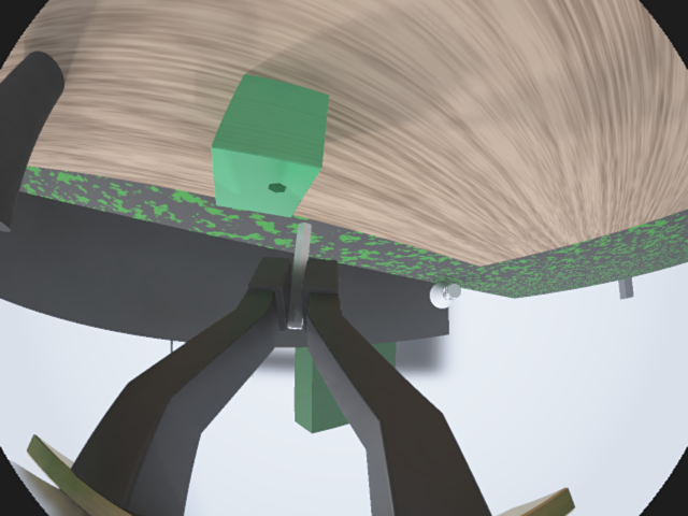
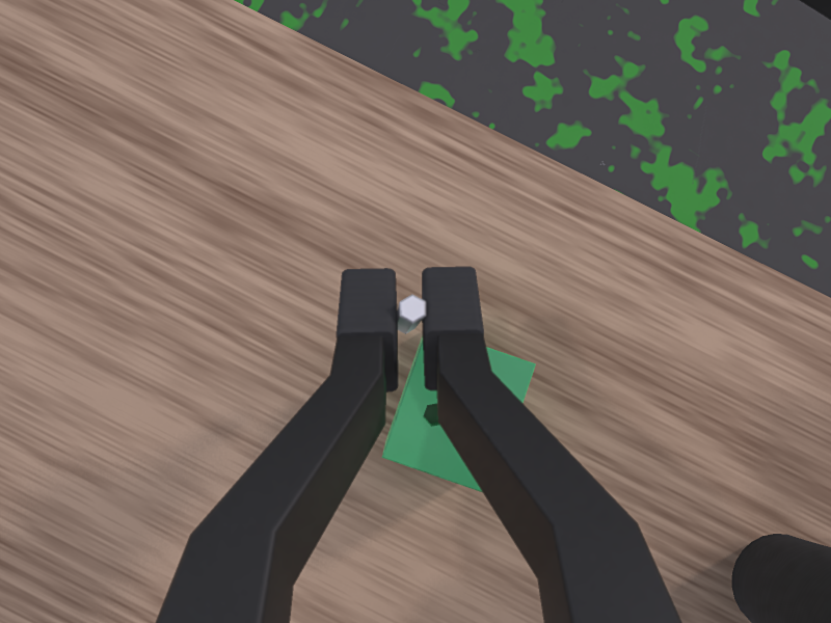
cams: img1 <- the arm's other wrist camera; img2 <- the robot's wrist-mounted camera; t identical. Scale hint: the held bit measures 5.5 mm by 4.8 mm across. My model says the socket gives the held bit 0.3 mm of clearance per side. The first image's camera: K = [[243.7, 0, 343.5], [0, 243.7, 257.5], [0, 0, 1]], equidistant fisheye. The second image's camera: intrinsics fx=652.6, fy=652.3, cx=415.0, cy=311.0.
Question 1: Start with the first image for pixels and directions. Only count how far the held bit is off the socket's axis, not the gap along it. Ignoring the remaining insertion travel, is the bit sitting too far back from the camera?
Yes.
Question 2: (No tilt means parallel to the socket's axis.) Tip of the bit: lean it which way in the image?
Left
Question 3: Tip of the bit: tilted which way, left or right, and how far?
2° to the right
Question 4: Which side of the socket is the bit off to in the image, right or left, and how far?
Right, 10.7 mm
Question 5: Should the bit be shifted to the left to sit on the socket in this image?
Yes
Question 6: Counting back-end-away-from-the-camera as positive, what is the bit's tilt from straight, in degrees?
2 degrees
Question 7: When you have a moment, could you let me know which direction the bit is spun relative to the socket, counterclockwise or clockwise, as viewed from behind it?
Counterclockwise
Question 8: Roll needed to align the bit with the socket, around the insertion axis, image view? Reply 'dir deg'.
cw 20
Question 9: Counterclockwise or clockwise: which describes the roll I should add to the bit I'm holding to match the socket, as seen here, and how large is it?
Clockwise, 20°.
